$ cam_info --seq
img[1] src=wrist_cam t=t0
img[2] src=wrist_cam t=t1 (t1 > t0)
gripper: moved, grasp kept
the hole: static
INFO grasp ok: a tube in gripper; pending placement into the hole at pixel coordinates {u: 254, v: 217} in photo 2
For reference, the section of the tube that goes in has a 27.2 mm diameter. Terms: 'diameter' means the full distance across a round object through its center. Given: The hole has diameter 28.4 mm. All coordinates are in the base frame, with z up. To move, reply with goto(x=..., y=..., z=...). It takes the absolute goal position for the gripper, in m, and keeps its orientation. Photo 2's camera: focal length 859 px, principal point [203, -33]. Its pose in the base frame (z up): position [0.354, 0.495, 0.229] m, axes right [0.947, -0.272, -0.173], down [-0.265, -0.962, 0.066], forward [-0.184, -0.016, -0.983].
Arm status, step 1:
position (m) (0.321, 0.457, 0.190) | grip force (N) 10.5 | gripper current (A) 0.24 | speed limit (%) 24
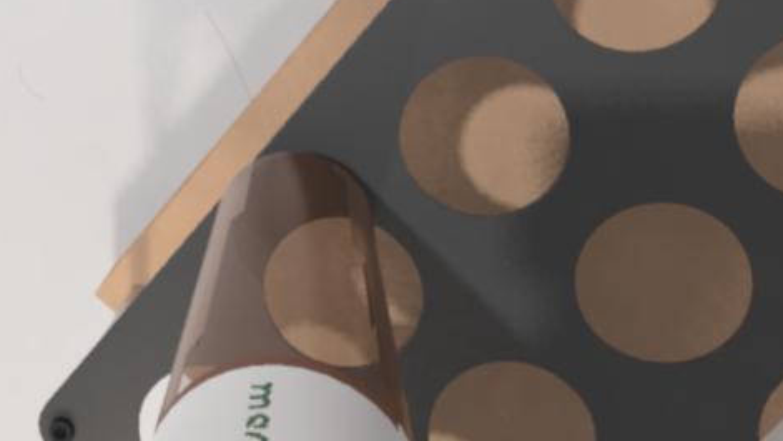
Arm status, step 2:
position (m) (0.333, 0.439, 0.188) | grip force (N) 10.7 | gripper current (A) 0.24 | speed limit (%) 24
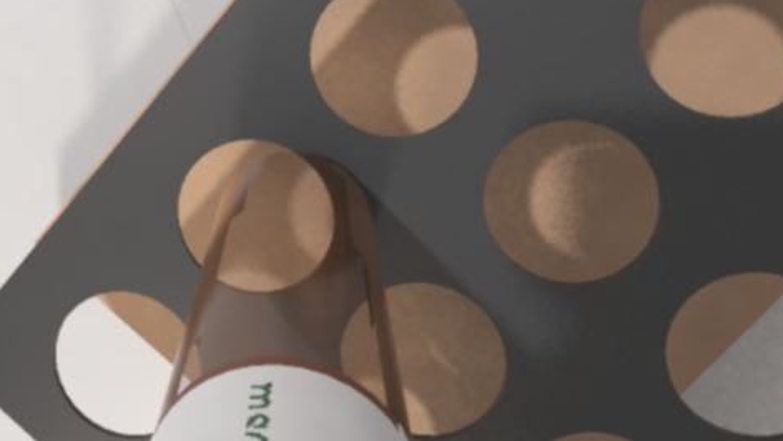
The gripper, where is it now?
(0.333, 0.439, 0.188)
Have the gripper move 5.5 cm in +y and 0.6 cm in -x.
goto(x=0.327, y=0.494, z=0.188)
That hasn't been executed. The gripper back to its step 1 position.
goto(x=0.321, y=0.457, z=0.190)
